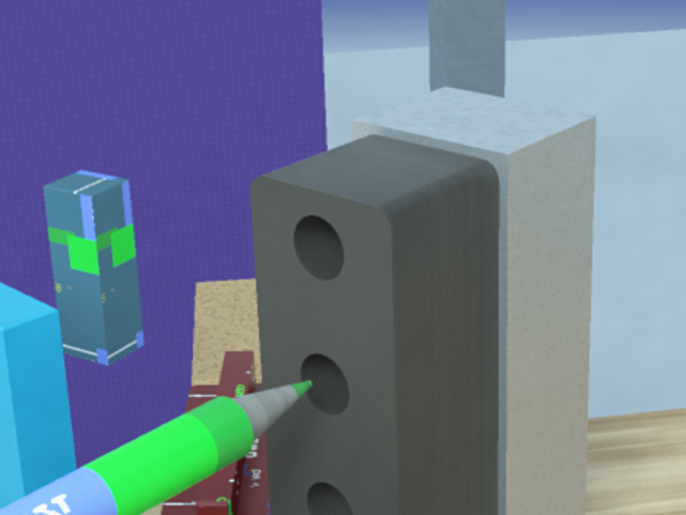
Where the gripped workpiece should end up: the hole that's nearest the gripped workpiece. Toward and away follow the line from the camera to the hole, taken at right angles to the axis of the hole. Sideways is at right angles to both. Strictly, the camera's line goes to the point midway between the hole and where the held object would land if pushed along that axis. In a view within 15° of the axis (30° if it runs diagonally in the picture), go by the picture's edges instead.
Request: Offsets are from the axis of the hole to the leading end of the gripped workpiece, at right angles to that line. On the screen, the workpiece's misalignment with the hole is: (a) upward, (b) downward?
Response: (a) upward
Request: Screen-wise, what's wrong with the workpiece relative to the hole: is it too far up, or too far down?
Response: It's too far up on the screen.
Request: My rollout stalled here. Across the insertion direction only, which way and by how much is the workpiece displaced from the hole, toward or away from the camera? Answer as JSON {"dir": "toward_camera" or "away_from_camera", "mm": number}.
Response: {"dir": "toward_camera", "mm": 5.1}
